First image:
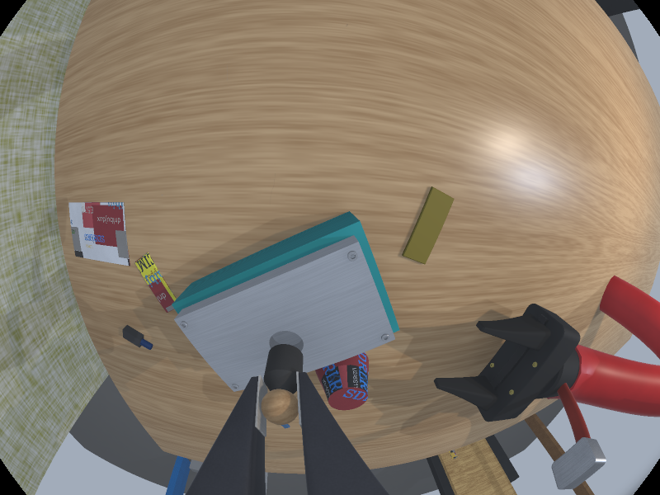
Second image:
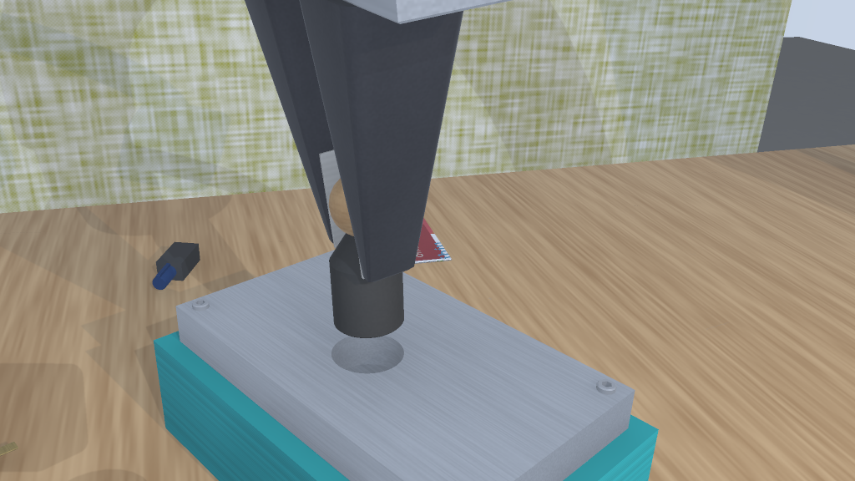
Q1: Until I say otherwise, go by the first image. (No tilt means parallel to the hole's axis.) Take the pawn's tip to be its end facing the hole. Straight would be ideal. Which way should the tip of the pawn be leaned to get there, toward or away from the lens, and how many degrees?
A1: Away from the lens, 2.7°
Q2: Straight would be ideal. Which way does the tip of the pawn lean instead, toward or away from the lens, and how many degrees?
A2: Toward the lens, 2.7°
